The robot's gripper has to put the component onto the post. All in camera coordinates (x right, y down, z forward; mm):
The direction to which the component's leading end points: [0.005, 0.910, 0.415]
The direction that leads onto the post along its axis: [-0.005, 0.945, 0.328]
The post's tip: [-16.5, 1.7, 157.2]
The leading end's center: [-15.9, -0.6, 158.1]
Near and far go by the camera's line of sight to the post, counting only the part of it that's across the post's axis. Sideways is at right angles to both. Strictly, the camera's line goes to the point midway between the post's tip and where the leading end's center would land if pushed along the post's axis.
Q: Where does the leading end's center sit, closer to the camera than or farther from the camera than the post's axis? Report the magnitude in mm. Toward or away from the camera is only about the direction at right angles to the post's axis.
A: farther, 1.5 mm
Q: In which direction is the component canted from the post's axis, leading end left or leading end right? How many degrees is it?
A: right, 1 degree
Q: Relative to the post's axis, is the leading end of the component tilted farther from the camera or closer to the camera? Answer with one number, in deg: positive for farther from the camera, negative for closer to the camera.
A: 5
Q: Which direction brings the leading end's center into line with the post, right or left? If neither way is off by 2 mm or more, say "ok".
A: ok
